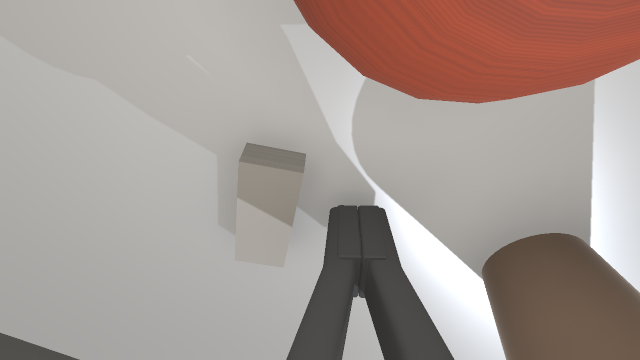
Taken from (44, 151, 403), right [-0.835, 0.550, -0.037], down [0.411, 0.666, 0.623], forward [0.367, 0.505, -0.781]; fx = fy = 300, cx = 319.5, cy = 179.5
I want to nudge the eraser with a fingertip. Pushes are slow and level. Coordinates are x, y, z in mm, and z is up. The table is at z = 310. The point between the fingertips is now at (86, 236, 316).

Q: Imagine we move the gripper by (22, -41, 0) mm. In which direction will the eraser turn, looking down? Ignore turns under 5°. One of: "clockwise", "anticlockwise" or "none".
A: anticlockwise

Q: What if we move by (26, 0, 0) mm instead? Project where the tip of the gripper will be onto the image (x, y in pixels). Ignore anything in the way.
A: (305, 247)
